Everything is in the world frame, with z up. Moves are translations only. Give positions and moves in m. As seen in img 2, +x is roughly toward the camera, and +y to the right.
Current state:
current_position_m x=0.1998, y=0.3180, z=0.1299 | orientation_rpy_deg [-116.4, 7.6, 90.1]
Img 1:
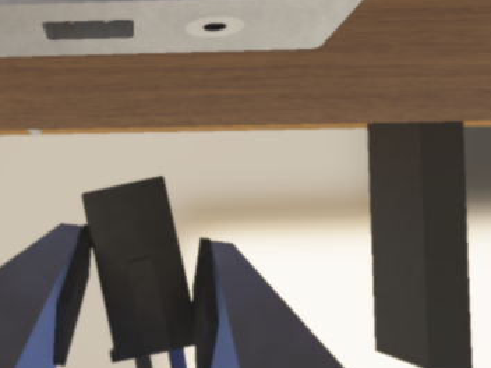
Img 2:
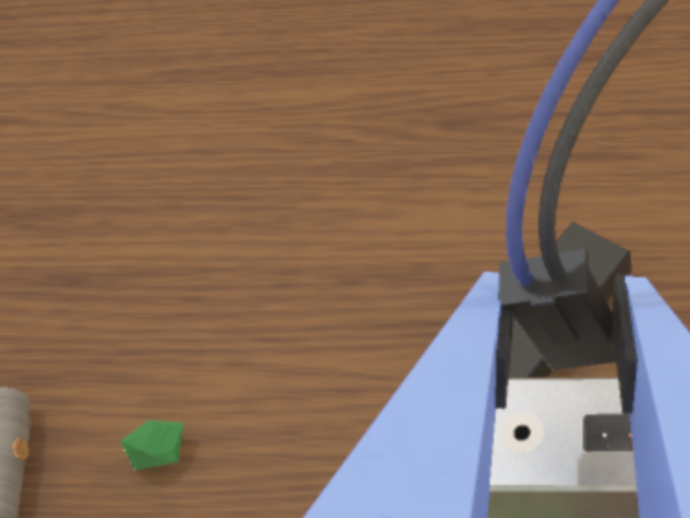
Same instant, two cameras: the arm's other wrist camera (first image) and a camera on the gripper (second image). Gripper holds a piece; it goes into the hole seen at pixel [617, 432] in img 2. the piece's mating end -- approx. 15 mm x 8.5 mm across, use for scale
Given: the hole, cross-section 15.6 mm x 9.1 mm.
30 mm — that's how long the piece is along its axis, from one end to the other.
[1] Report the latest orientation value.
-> [-116.4, 7.6, 90.1]
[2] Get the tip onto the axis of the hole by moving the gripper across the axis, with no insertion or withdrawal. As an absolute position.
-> x=0.2063, y=0.3232, z=0.1299
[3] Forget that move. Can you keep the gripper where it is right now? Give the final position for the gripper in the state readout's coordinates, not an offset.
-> x=0.1998, y=0.3180, z=0.1299
